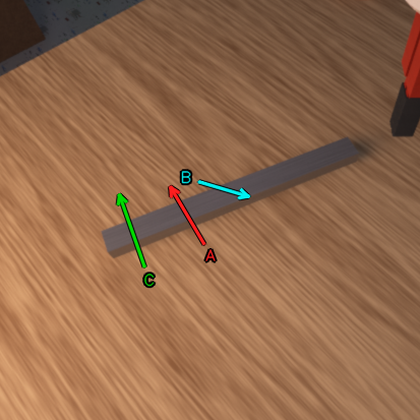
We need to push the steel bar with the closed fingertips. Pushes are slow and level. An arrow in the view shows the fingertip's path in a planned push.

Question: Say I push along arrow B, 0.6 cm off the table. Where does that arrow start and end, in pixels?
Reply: From (199, 181) to (248, 196)

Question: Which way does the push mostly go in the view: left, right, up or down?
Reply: right

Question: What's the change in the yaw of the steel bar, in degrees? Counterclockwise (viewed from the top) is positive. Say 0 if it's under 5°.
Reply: 0
